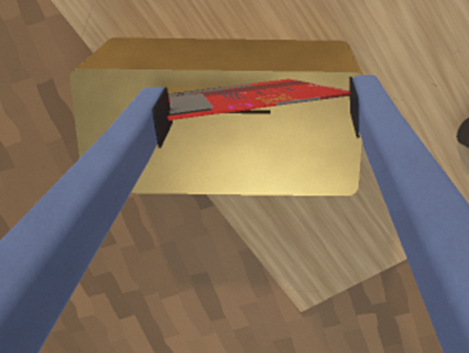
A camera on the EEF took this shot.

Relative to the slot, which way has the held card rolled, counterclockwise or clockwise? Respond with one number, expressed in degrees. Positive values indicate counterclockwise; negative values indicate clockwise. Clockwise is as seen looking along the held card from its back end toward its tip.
5
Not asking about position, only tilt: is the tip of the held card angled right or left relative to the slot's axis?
Left
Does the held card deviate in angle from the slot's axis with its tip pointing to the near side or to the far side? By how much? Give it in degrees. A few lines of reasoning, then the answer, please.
Tip at (230, 86)
50 mm back along its center line: (247, 95)
If it were straight, that would be at (218, 141)
The difference has a component of 46.5 px to the near side
At about 2.58 px/mm, that's 46.5 / 2.58 = 18.0 mm
Its back end leans asin(18.0 / 50) = 21° that way, so its tip points to the far side
Answer: Far side, 21°
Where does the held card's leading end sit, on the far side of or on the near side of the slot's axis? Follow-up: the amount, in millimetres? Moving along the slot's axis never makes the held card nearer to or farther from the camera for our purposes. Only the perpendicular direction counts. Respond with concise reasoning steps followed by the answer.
Tip at (230, 86), slot at (213, 111)
Gap along the axis ≈ 13.6 mm
Pushed straight in, it lands at (233, 75)
Its miss has a component of 39.0 px to the near side
Scale that way ≈ 1.91 px/mm
Offset = 39.0 / 1.91 = 20.4 mm
Answer: Near side, 20.4 mm
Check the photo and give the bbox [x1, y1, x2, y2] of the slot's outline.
[157, 108, 269, 114]
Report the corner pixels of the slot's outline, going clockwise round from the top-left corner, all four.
(157, 108), (269, 109), (269, 114), (157, 112)
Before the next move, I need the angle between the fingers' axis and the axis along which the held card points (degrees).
24°
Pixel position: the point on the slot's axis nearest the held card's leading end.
(210, 124)
